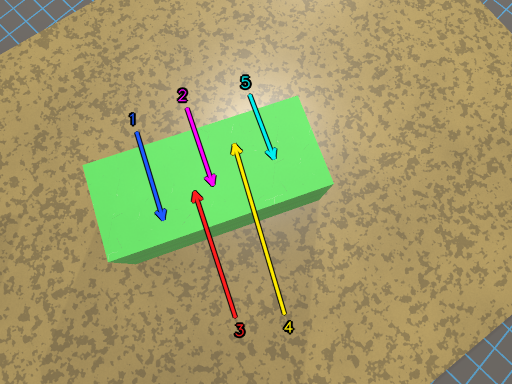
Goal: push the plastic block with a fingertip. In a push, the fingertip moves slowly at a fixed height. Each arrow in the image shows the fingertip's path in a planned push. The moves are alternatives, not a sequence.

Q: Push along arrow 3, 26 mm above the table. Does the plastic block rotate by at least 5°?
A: Yes

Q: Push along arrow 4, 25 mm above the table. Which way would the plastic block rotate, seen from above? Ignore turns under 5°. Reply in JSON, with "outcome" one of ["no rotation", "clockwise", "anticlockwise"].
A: {"outcome": "anticlockwise"}

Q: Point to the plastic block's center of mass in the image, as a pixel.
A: (212, 184)

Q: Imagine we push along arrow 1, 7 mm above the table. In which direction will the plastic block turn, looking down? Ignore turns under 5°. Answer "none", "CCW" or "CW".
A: CCW
